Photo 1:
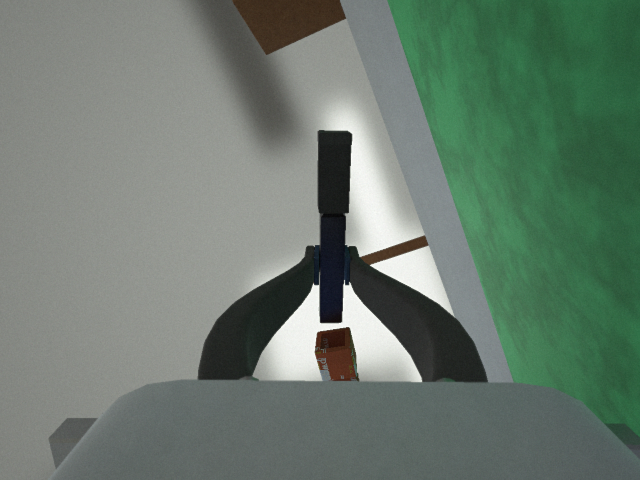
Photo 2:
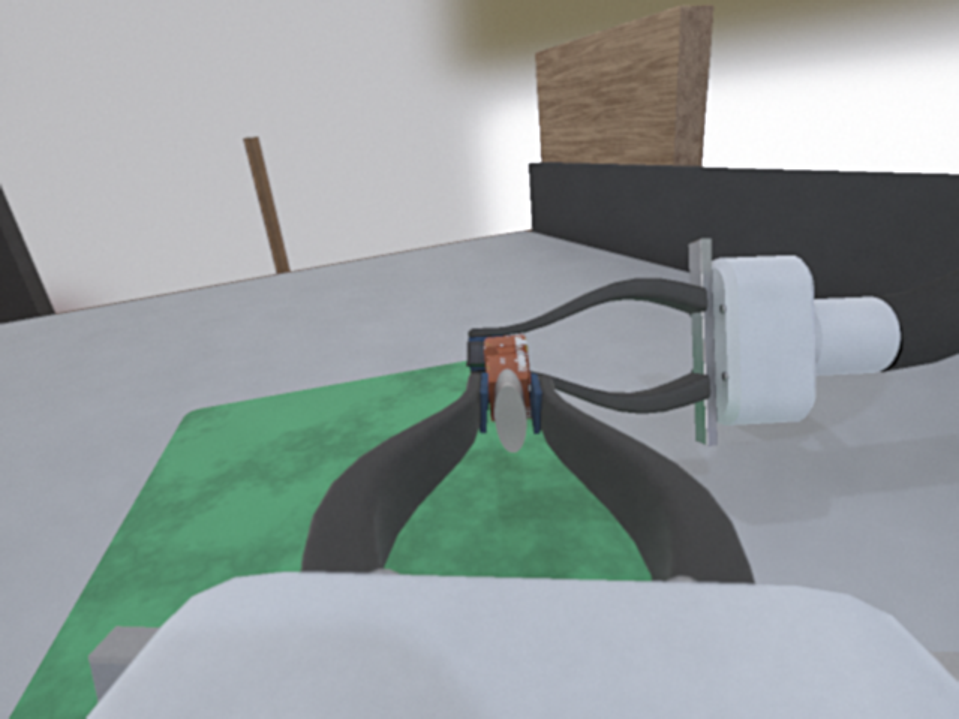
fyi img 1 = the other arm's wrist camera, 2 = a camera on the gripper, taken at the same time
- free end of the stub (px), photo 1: (330, 319)
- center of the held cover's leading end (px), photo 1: (332, 339)
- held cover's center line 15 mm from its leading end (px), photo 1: (338, 362)
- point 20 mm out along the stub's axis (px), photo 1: (329, 349)
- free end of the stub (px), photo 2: (479, 354)
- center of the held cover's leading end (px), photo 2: (507, 356)
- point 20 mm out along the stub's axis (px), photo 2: (476, 355)
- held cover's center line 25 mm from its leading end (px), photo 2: (507, 371)
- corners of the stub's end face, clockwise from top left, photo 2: (470, 345), (488, 345), (487, 363), (470, 363)
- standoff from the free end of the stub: 3.7 mm
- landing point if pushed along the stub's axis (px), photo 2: (507, 355)
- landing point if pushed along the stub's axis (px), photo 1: (332, 333)
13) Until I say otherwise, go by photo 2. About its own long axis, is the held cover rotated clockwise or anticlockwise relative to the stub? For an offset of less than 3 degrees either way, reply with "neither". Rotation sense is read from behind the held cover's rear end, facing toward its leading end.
anticlockwise
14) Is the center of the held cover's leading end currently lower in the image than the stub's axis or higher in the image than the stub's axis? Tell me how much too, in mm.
0.7 mm lower
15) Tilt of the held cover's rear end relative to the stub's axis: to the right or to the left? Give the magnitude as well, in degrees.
1 degree right
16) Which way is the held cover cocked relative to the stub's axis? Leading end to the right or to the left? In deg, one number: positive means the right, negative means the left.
-1
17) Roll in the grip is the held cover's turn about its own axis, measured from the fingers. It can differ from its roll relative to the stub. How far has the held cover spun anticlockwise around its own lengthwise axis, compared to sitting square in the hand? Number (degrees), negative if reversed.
6
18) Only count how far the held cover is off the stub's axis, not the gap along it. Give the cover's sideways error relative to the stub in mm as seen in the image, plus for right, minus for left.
+12.8 mm
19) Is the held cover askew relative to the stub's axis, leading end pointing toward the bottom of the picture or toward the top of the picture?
up
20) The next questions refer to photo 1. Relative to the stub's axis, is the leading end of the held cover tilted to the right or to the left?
left
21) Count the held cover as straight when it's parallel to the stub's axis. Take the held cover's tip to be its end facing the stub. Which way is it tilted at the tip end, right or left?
left
